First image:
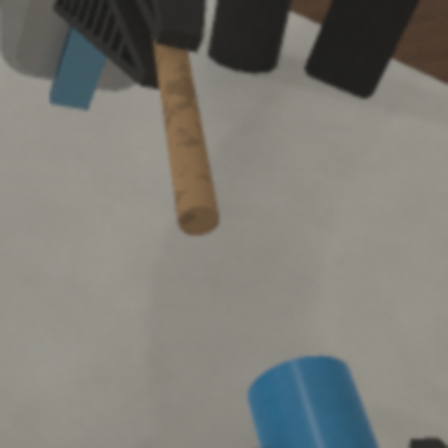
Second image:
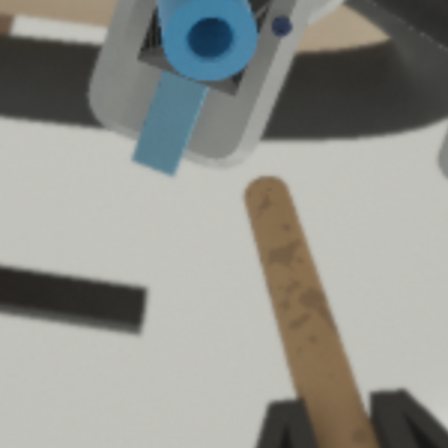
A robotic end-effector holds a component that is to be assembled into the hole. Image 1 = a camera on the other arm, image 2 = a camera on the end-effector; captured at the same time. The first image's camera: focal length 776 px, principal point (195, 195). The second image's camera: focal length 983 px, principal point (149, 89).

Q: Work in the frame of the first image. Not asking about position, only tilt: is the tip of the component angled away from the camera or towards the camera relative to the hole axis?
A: Towards
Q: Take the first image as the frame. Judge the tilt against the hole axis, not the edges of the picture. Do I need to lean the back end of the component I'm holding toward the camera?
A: Yes.
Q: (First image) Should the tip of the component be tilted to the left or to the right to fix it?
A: The tip should be tilted to the right.
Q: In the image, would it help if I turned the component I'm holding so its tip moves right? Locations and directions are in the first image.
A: Yes
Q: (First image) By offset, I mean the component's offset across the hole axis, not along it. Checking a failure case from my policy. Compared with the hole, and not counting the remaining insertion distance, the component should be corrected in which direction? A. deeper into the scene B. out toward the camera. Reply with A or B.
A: A
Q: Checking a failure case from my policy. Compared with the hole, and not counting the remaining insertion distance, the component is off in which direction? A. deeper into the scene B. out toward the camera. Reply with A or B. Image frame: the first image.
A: B
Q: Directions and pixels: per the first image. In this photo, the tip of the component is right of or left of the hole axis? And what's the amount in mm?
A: Left, 7.5 mm
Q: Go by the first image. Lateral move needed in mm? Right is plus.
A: 7.5 mm
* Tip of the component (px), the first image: (198, 221)
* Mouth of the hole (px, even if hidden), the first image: (299, 386)
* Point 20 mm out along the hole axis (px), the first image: (264, 277)
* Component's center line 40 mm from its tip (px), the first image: (174, 72)
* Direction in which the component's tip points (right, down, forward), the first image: [0.11, 0.69, -0.72]
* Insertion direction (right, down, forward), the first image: [0.18, 0.70, -0.69]
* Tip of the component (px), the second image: (266, 195)
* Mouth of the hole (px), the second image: (210, 39)
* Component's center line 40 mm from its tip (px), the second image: (328, 397)
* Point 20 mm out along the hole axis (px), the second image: (226, 104)
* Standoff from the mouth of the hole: 26.0 mm
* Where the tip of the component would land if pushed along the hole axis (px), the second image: (241, 101)
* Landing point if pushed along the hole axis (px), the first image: (235, 363)
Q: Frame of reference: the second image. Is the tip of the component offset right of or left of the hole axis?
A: Right
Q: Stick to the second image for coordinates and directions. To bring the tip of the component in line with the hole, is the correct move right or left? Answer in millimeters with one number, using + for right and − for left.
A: -2.3
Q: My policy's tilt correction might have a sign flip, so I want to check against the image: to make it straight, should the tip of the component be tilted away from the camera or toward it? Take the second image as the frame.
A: The tip should be tilted toward the camera.
